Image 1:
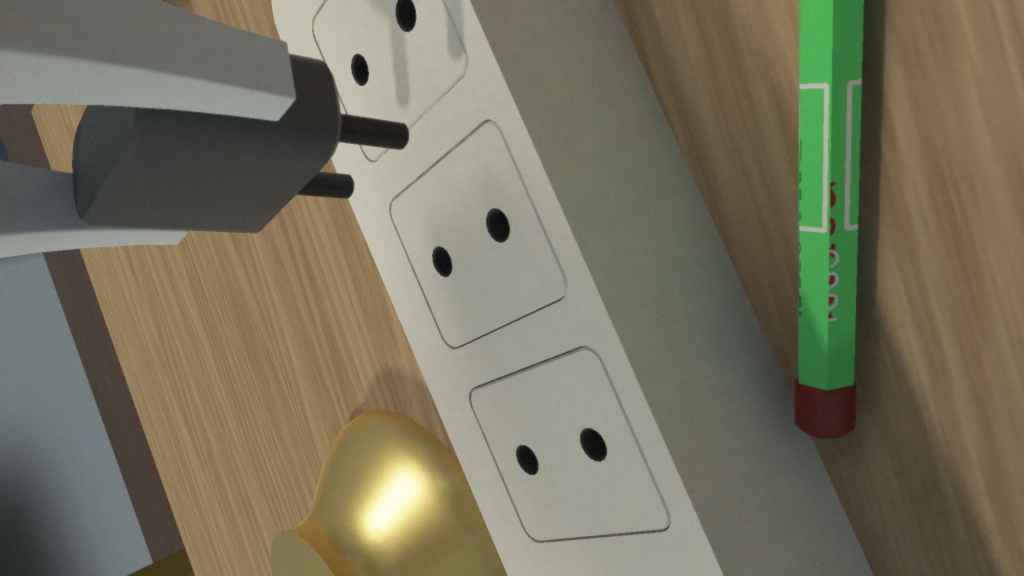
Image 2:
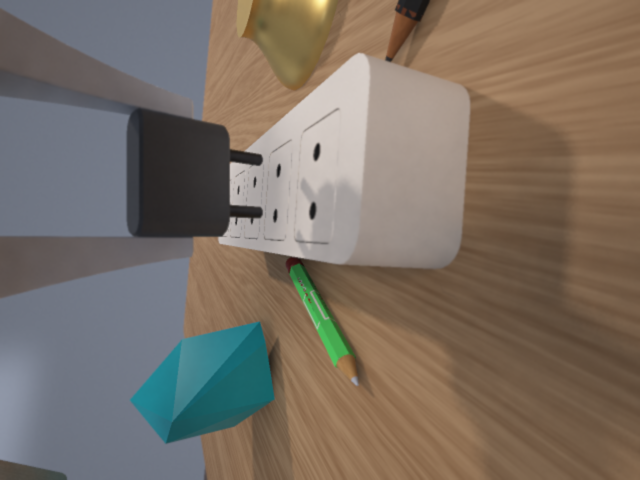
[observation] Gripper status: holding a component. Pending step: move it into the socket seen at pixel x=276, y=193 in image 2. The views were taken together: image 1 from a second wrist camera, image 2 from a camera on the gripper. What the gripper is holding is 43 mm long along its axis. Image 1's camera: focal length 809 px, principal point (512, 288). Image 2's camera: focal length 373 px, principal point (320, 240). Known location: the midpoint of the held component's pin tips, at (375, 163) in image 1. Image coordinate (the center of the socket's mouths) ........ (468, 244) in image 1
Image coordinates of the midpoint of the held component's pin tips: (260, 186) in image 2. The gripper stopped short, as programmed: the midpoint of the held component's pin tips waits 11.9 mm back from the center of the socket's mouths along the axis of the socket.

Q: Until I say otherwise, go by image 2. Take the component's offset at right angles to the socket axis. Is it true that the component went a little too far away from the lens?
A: No
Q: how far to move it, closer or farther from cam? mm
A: farther, 17.9 mm
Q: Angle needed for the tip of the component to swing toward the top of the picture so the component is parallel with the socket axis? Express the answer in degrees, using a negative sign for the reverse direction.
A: -1
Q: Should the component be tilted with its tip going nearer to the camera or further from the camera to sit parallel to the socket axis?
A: nearer
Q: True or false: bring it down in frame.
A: True
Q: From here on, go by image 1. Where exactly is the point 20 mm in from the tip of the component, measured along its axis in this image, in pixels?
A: (261, 150)
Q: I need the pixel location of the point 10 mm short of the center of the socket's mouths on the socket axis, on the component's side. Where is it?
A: (423, 258)
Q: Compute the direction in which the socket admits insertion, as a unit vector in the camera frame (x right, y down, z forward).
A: [0.73, -0.27, 0.63]
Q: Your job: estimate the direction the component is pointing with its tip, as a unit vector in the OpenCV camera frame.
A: [0.77, 0.00, 0.64]
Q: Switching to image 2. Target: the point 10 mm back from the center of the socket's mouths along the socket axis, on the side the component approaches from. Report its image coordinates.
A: (253, 190)
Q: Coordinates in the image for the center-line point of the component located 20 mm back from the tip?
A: (207, 180)
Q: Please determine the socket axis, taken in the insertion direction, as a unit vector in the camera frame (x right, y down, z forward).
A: [0.91, 0.07, 0.41]
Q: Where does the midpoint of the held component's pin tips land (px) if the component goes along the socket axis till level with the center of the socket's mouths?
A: (291, 190)
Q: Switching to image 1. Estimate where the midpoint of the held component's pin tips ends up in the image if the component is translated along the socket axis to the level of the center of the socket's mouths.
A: (430, 151)
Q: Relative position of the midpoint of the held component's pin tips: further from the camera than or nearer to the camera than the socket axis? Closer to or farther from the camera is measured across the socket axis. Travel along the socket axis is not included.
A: further
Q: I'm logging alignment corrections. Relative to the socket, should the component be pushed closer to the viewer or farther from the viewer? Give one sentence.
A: It should be pushed closer to the viewer.
